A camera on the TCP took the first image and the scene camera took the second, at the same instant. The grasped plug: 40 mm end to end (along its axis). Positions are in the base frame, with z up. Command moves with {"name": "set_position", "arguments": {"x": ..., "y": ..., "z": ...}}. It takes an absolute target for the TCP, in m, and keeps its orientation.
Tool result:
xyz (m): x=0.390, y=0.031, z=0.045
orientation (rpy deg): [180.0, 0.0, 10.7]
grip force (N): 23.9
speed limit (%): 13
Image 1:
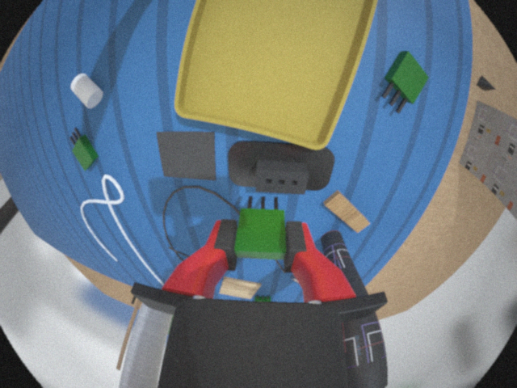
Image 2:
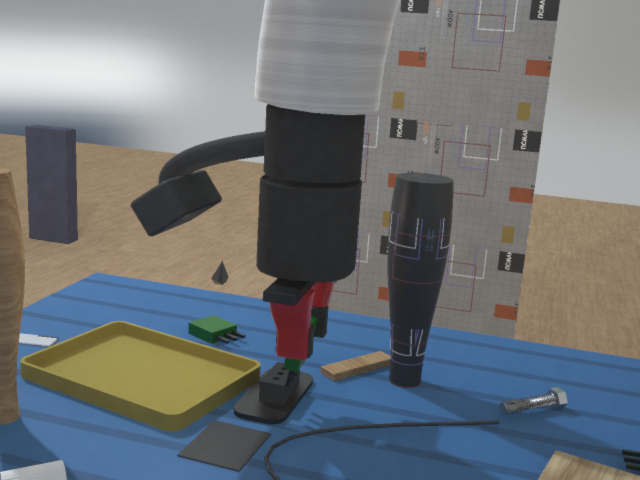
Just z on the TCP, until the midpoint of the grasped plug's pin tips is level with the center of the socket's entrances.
{"name": "set_position", "arguments": {"x": 0.390, "y": 0.031, "z": 0.043}}
